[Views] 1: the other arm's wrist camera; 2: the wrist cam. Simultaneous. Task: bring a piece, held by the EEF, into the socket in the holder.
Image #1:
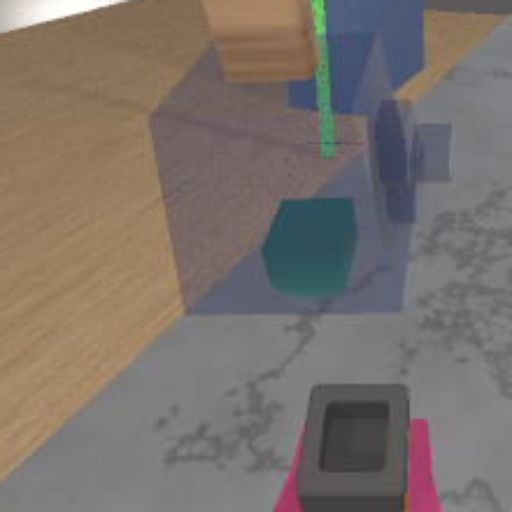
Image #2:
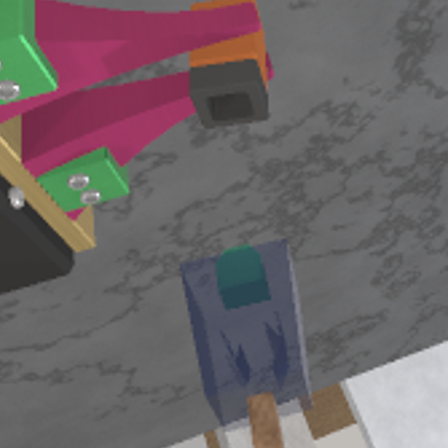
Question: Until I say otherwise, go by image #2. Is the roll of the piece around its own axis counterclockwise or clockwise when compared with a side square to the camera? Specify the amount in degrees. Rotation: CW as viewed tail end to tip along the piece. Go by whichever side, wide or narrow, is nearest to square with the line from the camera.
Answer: Can't tell exactly from this view: probably between 20° clockwise and 8° counterclockwise. I'd look again from closer, or from another side.

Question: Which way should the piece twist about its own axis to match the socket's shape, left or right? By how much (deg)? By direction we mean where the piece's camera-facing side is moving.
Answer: 3° left

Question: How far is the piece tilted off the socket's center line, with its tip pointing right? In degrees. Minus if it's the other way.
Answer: -7

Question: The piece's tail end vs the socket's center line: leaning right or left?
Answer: right

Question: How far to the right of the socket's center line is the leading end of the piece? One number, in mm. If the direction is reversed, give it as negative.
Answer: 1

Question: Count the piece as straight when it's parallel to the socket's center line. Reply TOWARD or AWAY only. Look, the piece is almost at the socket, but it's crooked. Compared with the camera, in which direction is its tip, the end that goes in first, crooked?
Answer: AWAY

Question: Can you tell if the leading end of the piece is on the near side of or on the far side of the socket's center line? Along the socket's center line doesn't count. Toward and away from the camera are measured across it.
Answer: near side

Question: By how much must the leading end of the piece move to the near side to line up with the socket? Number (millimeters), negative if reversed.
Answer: -2
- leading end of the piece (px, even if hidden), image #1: (321, 280)
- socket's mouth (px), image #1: (354, 434)
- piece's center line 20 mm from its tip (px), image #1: (289, 136)
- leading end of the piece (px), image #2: (238, 253)
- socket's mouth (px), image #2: (230, 107)
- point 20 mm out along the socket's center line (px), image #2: (231, 188)
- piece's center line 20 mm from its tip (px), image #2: (255, 357)
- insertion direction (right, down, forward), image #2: [-0.11, -0.78, 0.61]
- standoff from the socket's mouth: 35 mm
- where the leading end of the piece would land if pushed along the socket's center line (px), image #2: (235, 102)
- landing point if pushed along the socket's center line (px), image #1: (346, 425)

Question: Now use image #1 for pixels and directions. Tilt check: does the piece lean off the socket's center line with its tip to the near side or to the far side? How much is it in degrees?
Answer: 9° to the near side
